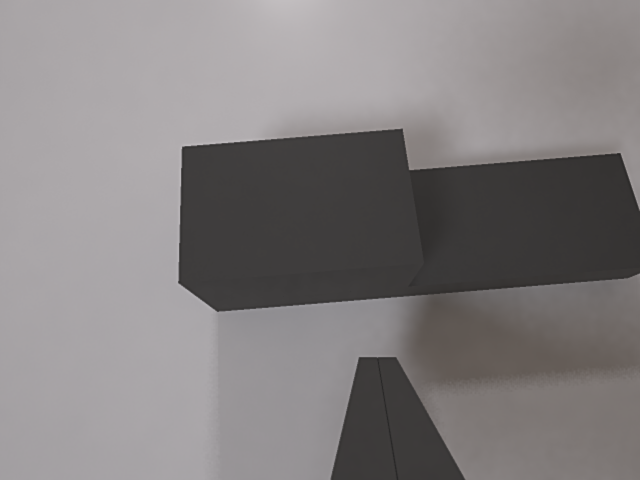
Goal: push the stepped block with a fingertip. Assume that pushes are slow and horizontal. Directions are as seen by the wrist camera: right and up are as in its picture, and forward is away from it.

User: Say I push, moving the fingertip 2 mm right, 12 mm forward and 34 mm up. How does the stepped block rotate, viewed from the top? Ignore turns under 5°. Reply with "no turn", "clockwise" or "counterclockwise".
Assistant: no turn
